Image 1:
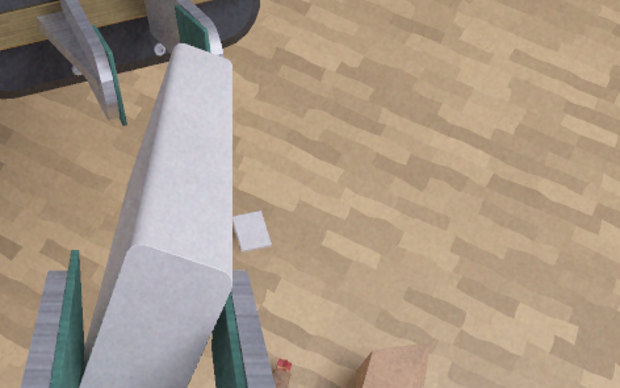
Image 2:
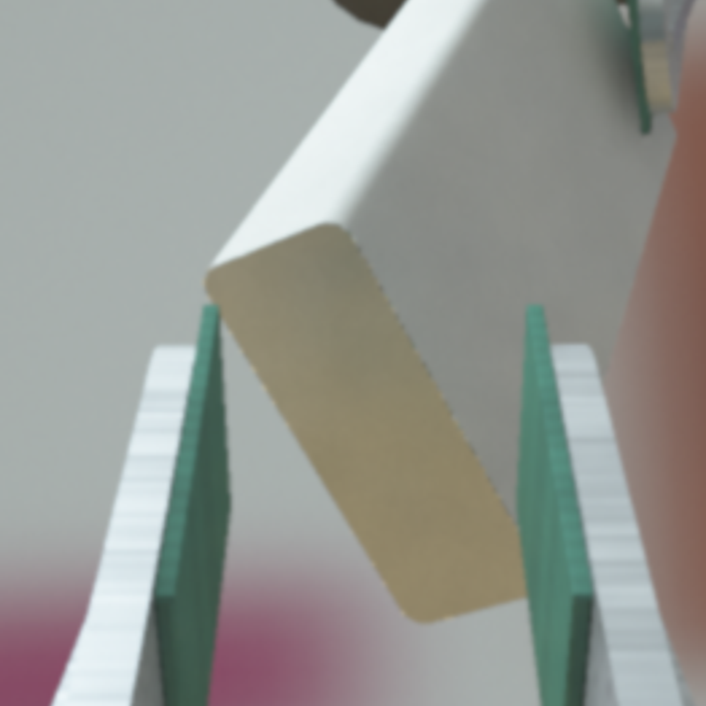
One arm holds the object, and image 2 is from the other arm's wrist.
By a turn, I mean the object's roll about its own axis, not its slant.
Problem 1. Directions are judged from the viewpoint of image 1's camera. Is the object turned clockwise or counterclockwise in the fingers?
clockwise
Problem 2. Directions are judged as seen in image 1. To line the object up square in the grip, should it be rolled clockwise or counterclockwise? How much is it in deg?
counterclockwise, 18°
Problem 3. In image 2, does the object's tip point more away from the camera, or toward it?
toward
